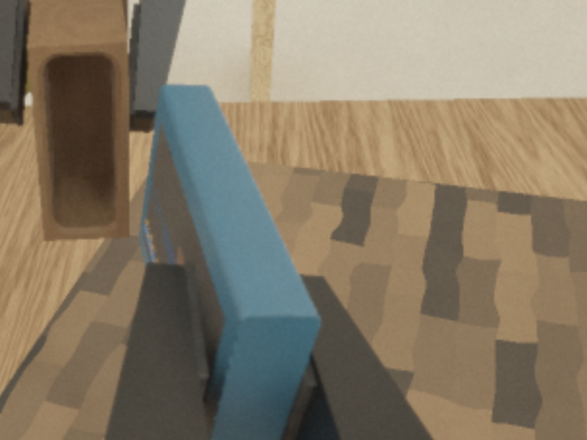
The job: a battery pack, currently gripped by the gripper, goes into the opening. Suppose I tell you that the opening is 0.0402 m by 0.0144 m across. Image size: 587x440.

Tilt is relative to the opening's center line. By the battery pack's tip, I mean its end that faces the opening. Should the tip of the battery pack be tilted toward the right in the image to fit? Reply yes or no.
yes
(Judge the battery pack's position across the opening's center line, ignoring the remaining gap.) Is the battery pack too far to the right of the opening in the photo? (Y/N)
Y
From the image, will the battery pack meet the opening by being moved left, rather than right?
Yes
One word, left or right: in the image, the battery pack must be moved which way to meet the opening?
left
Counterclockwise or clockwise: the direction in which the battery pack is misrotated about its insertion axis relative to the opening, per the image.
clockwise
